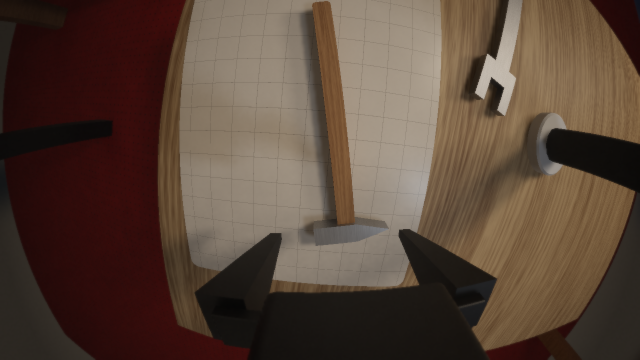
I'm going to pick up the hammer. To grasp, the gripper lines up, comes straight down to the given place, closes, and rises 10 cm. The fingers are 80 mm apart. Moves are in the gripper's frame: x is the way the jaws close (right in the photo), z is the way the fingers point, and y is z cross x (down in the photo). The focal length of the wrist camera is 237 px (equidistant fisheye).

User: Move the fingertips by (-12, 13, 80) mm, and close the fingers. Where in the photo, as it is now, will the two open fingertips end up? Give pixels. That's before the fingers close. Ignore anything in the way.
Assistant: (284, 210) and (363, 208)

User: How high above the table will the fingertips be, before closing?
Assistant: 22 mm

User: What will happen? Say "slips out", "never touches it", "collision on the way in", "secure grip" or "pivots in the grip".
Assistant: never touches it

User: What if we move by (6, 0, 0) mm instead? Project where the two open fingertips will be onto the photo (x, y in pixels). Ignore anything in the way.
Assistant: (289, 235) and (406, 231)

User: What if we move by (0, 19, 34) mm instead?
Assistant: (290, 237) and (385, 234)

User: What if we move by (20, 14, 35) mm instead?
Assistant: (314, 231) and (408, 227)

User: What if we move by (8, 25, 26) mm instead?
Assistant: (298, 248) and (395, 245)

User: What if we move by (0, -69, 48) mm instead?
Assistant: (286, 129) and (385, 127)

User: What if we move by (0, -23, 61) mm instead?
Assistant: (291, 180) and (380, 178)

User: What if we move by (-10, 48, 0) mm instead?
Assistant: (275, 289) and (379, 287)

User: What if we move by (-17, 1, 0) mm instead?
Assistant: (257, 236) and (374, 235)
